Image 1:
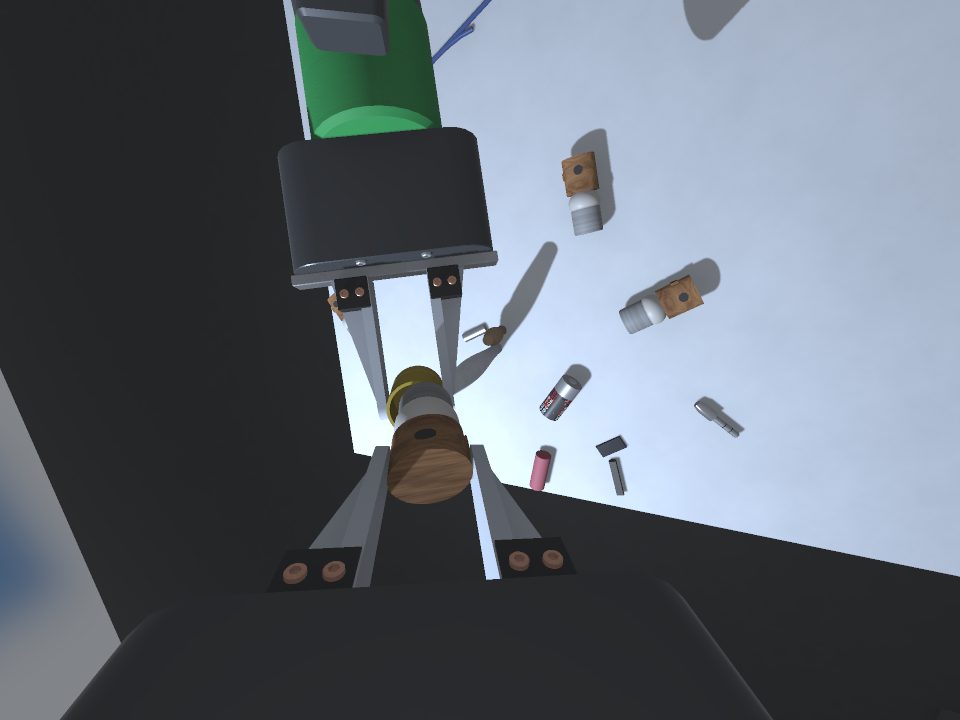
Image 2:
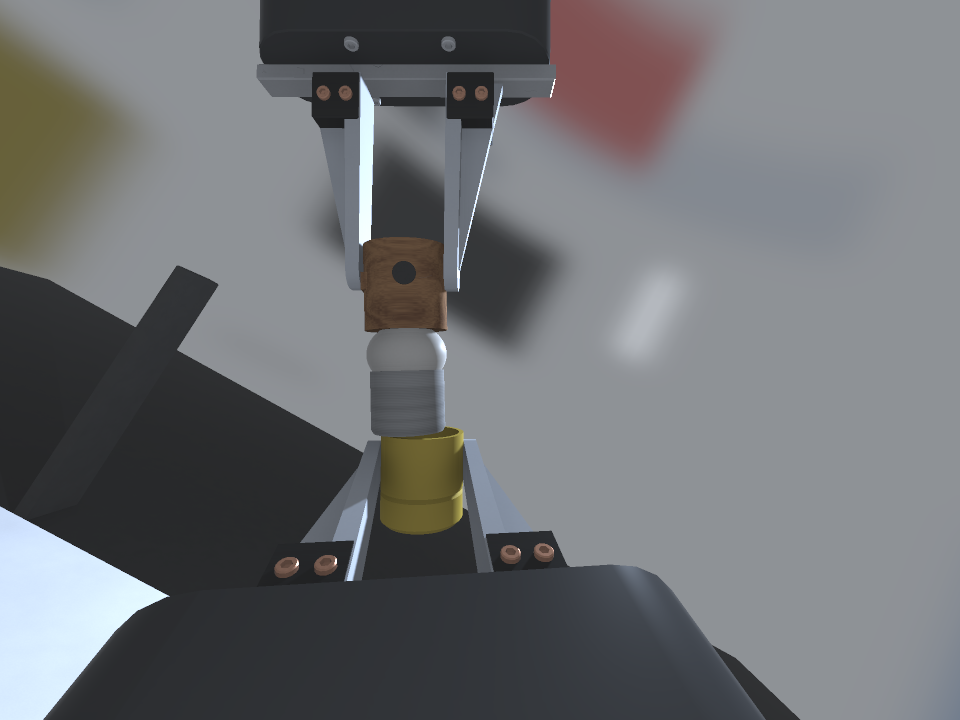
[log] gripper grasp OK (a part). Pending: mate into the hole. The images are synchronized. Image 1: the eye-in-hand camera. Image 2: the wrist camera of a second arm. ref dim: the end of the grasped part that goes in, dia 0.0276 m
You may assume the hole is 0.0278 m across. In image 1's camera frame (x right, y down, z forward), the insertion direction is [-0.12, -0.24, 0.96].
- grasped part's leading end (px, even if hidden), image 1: x=425, y=405
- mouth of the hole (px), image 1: x=416, y=409
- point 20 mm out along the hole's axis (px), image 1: x=414, y=424
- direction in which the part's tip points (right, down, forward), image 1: [-0.16, -0.25, 0.96]
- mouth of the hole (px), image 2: x=422, y=431
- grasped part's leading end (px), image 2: x=408, y=430
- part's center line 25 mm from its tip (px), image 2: x=407, y=364
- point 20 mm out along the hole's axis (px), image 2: x=423, y=379
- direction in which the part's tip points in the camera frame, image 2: [0.03, 1.00, -0.02]
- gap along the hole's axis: 0.7 mm
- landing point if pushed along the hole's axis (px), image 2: x=408, y=432
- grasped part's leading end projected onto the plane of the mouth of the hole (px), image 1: x=425, y=405

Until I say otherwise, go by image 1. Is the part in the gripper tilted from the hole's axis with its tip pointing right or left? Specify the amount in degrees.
2° left

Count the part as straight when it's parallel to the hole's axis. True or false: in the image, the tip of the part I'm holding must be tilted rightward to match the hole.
True

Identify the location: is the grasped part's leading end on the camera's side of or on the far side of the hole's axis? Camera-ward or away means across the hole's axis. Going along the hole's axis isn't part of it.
camera's side

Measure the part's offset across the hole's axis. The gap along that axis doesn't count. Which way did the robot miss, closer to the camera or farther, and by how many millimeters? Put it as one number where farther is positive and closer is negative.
-2.5 mm
